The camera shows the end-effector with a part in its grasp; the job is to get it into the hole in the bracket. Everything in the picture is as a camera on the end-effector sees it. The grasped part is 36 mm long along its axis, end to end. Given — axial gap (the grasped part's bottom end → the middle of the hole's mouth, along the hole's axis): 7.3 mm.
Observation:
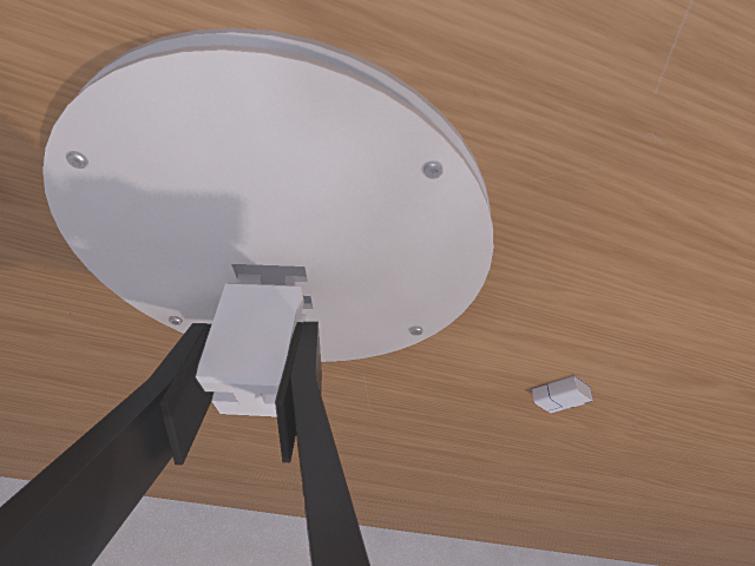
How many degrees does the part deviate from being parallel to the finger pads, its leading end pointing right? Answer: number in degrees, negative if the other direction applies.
4
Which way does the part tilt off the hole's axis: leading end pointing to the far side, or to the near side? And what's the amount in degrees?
0°
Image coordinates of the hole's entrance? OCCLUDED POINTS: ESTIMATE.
(274, 287)
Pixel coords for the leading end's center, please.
(270, 304)
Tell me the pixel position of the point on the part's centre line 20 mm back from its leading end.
(258, 355)
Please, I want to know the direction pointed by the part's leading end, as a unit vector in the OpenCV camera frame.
[0.06, -0.77, 0.63]
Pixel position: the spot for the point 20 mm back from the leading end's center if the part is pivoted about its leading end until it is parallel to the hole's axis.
(258, 355)
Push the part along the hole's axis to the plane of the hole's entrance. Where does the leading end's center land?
(274, 287)
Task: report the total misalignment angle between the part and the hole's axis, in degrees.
0
